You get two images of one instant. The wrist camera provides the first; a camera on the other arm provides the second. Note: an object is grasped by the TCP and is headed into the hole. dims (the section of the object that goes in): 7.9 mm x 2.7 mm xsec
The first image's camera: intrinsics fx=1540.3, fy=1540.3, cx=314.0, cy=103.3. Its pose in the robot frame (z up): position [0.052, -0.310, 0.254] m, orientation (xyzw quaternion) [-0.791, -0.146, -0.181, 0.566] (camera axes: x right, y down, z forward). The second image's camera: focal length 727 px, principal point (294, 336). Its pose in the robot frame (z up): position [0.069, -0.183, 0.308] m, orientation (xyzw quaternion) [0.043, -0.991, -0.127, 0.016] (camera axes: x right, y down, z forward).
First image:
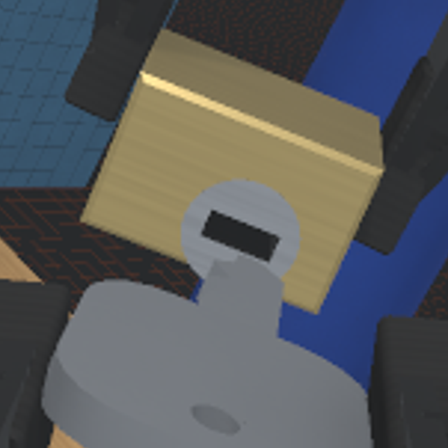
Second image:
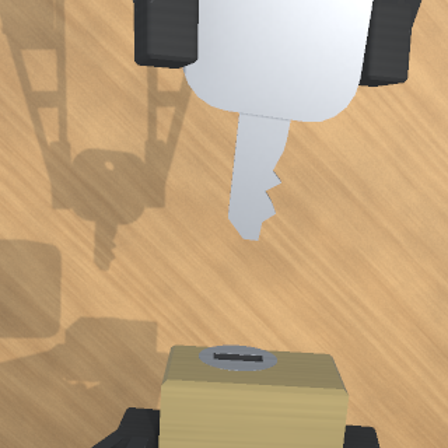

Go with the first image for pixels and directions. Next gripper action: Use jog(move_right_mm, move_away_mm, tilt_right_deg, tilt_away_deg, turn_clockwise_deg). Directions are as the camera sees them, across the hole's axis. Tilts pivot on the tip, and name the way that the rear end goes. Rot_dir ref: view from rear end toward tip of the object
jog(-1.0, 5.3, 2, 4, 0)
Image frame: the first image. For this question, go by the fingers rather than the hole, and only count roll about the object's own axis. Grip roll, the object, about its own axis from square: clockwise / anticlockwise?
clockwise
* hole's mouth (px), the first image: (240, 236)
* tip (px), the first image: (244, 269)
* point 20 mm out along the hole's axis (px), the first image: (229, 308)
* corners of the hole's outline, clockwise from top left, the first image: (211, 209), (280, 237), (269, 262), (200, 235)
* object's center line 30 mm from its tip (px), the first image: (218, 387)
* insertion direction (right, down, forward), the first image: [0.01, -0.29, 0.96]
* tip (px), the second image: (250, 237)
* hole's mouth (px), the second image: (238, 357)
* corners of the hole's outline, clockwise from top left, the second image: (213, 353), (262, 355), (263, 362), (213, 359)
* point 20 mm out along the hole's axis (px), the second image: (246, 244)
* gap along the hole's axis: 22 mm
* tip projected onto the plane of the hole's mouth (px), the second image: (241, 368)
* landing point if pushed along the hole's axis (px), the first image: (254, 194)
